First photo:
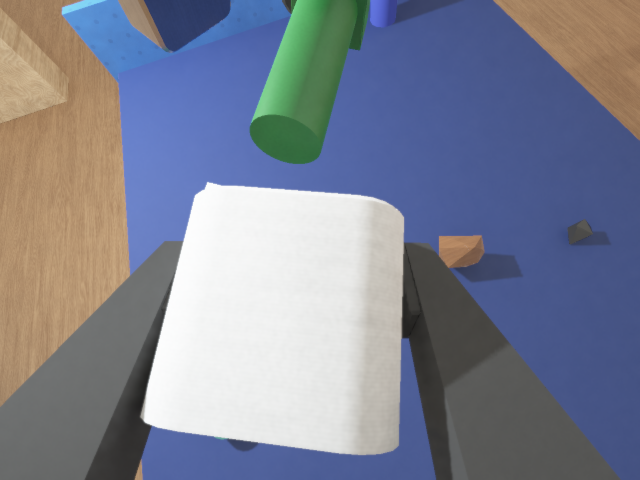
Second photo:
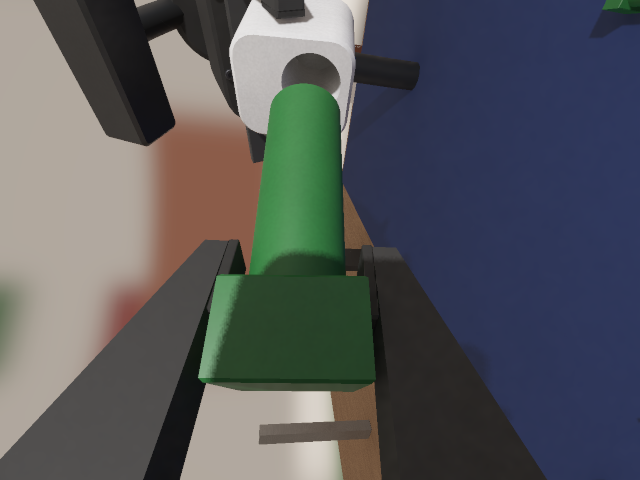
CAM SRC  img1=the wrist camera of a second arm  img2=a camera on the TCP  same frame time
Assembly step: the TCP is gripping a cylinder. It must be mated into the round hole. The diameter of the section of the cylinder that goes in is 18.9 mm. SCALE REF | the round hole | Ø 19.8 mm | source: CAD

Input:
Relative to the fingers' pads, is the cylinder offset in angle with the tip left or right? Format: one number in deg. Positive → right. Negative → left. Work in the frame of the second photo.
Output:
-2
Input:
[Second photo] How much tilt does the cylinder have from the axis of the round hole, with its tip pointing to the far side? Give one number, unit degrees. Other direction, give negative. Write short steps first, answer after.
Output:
Tip at [305, 115]
50 mm back along its center line: [297, 294]
If it were straight, that would be at [283, 281]
The difference has a component of 13.7 px to the far side
At about 2.44 px/mm, that's 13.7 / 2.44 = 5.6 mm
Its back end leans asin(5.6 / 50) = 6° that way, so its tip points to the near side
Final answer: -6
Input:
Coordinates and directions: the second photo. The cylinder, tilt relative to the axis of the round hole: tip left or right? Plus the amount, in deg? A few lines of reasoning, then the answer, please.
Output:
Tip at [305, 115]
50 mm back along its center line: [297, 294]
If it were straight, that would be at [283, 281]
The difference has a component of 15.5 px right
At about 5.47 px/mm, that's 15.5 / 5.47 = 2.8 mm
Its back end leans asin(2.8 / 50) = 3° that way, so its tip points left
Final answer: Left, 3°
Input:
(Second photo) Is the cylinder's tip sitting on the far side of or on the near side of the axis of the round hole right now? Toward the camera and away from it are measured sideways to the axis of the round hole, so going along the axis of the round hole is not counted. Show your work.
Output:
The second photo: tip at [305, 115], round hole at [311, 84]
The first photo: tip at [285, 141], round hole at [292, 238]
Let g be the gap along the axis, d the offset away from the second photo's camera, and s the offset to the right in the second photo
s ≈ -0.5 mm
In the second photo it looks 7.6 mm out along the axis: 0.47 g + 0.88 d = 7.6
In the first photo it looks 24.4 mm out along the axis: 0.96 g + 0.07 d - 0.28 s = 24.4
Solving: g = 25.6 mm, d = -5.1 mm
Final answer: Near side
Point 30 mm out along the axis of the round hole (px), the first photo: [307, 129]
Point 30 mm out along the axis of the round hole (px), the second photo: [303, 141]
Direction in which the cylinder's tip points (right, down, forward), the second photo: [0.01, -0.88, 0.48]
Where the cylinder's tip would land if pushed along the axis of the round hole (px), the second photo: [311, 69]
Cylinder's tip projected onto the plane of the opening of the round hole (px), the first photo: [270, 236]
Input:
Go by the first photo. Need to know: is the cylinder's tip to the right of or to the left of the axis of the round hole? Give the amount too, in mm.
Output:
Left, 5.0 mm
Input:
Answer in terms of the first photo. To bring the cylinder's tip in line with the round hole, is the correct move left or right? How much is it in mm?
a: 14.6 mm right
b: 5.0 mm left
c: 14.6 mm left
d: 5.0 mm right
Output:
d
